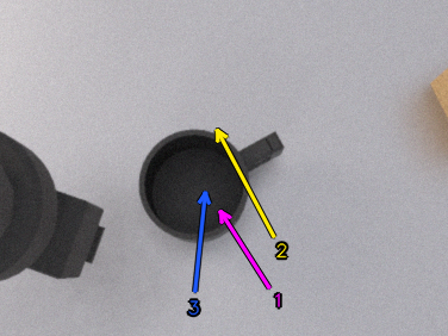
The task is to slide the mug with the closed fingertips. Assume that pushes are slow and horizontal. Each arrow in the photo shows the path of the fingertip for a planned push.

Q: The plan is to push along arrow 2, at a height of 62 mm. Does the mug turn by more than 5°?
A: Yes
